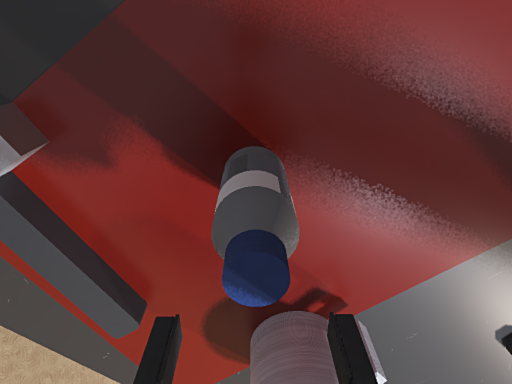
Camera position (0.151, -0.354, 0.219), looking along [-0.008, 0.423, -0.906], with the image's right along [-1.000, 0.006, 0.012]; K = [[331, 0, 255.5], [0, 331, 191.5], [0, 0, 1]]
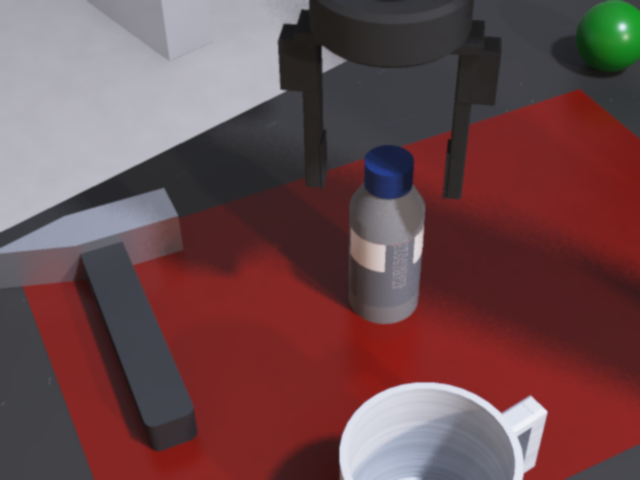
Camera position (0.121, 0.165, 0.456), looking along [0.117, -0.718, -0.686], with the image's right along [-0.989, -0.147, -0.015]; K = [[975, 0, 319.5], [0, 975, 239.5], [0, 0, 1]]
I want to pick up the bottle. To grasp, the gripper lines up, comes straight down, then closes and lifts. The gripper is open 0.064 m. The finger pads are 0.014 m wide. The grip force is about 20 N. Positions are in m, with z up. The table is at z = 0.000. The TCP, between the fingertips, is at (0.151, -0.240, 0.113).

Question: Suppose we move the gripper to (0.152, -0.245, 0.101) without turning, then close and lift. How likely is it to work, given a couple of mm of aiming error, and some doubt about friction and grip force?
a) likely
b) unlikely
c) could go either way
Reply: b

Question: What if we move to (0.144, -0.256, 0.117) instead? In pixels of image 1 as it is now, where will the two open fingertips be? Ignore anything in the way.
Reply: (193, 305) and (350, 303)

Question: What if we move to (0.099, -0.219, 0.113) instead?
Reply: (299, 358) and (436, 356)

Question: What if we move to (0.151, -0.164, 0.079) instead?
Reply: (204, 372) and (306, 370)

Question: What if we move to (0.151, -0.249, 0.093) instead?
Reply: (187, 278) and (320, 276)

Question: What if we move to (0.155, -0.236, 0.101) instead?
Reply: (178, 313) and (313, 311)

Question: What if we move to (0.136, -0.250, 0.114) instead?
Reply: (214, 309) and (365, 307)

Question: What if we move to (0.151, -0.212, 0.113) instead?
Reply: (187, 370) and (322, 368)

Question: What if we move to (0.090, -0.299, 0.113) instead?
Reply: (335, 203) and (511, 201)
